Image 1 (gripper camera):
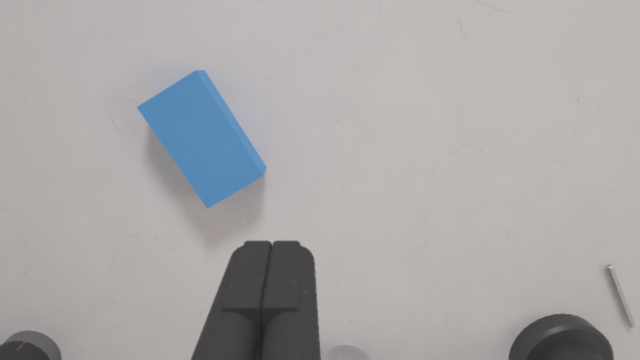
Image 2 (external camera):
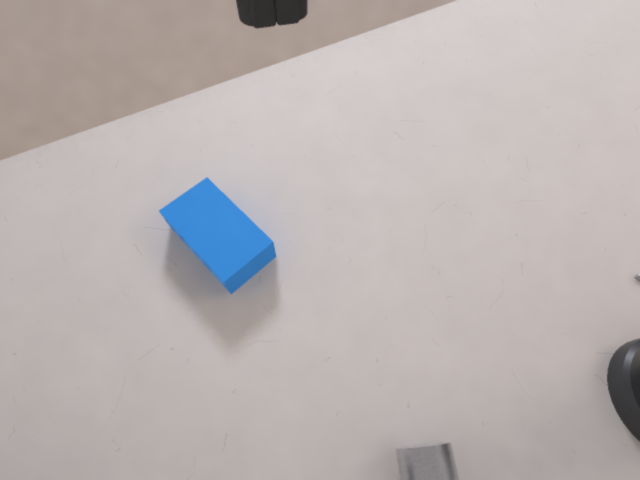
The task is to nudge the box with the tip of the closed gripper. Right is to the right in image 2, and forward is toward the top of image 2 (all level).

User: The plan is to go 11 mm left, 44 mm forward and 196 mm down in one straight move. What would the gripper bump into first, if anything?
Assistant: Nothing
